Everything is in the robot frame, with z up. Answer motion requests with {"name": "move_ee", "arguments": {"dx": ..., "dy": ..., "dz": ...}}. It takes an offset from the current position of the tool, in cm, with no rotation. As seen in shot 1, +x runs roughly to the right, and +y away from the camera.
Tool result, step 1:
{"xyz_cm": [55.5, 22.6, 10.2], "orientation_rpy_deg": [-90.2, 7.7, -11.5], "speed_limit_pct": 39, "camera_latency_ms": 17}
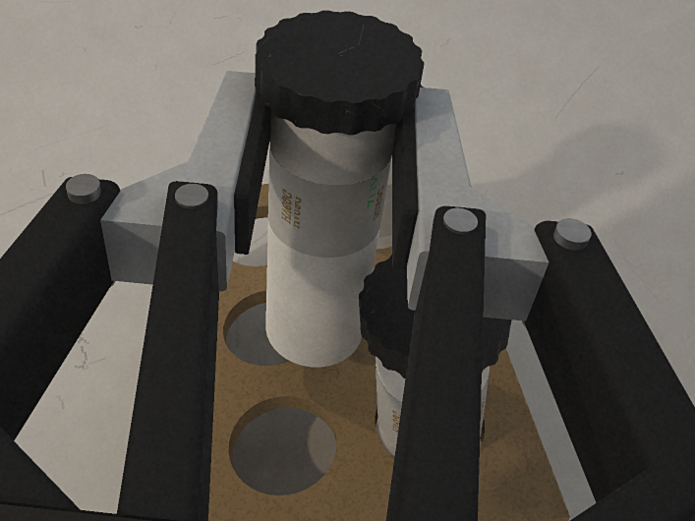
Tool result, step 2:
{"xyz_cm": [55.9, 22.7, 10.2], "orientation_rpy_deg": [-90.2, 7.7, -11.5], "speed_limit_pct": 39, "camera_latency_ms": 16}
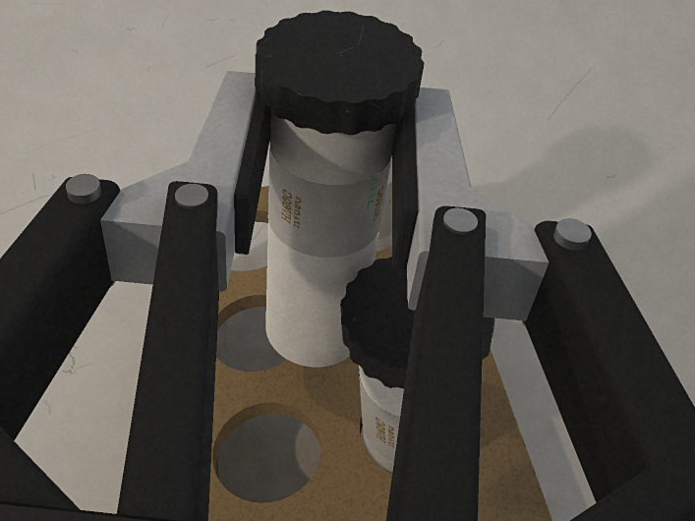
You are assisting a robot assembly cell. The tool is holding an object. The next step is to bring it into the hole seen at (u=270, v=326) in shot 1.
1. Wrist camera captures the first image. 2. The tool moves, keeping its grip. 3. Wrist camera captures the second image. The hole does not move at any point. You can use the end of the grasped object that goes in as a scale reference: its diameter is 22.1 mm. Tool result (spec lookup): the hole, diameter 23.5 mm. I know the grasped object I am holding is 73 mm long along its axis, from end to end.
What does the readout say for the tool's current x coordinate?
55.9
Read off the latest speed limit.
39%
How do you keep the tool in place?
{"name": "move_ee", "arguments": {"dx": 0.0, "dy": 0.0, "dz": 0.0}}
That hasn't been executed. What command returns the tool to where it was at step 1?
{"name": "move_ee", "arguments": {"dx": -0.4, "dy": -0.1, "dz": 0.0}}
